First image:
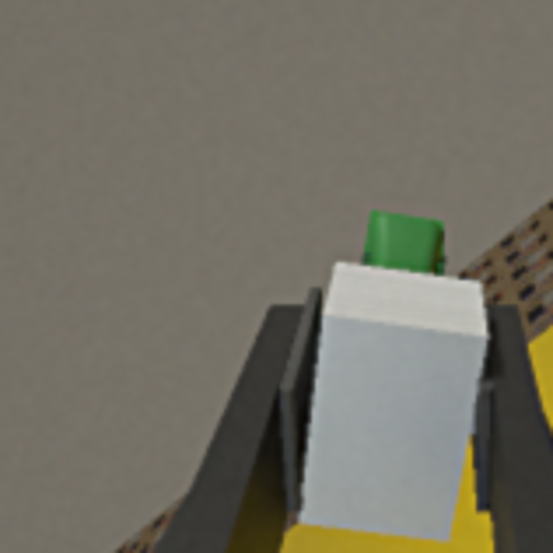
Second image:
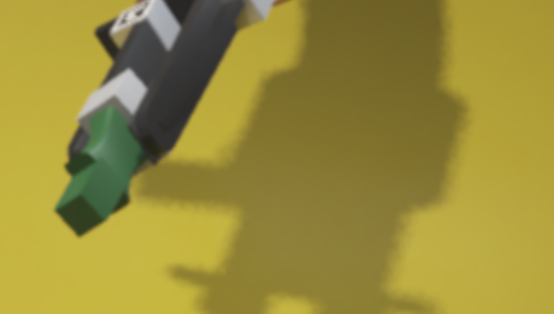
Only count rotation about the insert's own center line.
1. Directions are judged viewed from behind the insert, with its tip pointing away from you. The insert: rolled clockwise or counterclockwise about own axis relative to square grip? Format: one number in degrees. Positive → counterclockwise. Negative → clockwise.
-9
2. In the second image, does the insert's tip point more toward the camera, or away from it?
toward
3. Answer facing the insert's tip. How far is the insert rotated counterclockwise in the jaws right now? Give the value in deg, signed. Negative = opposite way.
9
